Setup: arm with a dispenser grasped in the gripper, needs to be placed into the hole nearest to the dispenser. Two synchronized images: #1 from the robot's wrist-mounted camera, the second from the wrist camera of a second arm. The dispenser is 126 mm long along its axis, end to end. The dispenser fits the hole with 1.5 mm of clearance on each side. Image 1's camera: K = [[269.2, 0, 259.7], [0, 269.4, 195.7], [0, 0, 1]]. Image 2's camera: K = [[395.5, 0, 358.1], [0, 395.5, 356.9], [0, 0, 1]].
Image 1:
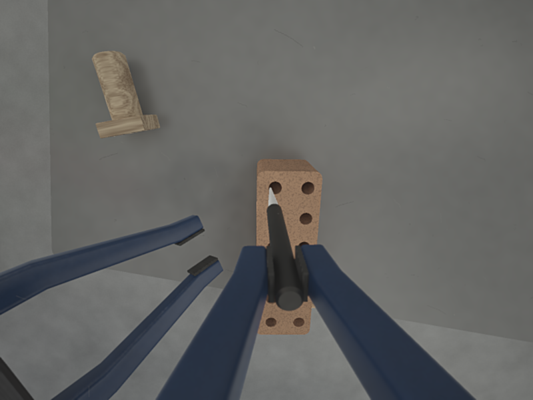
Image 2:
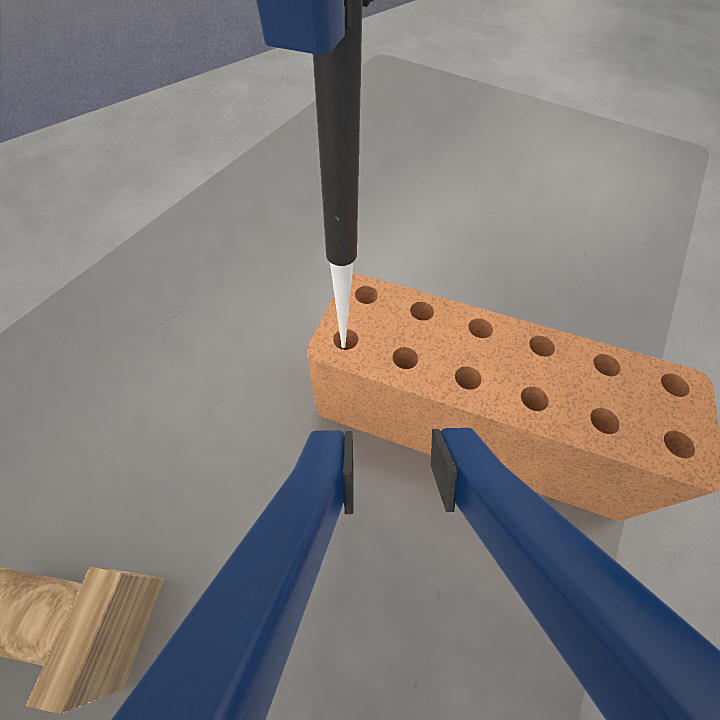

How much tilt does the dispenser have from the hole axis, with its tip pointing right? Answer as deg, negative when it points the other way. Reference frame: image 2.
0
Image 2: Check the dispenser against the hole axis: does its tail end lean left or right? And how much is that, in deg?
0°
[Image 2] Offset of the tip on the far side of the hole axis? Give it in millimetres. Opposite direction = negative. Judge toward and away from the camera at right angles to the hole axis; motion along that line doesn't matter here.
-3.5
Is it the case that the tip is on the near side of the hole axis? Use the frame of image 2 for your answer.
Yes
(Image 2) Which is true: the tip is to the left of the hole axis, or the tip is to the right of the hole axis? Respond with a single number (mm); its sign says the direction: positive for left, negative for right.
0.9
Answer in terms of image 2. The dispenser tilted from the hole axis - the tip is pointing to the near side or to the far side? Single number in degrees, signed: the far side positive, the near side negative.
0
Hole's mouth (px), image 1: (275, 187)
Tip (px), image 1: (270, 188)
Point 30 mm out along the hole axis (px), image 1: (278, 200)
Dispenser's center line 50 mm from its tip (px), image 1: (274, 212)
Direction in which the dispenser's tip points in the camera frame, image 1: [-0.01, -0.30, 0.96]
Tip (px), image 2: (343, 346)
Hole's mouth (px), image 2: (345, 339)
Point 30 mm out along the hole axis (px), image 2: (345, 287)
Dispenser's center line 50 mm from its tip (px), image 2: (341, 249)
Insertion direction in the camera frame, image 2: [-0.02, 0.53, 0.85]
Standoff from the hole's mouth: 0.2 mm
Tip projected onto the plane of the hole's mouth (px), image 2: (343, 346)
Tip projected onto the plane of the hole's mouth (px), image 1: (270, 188)
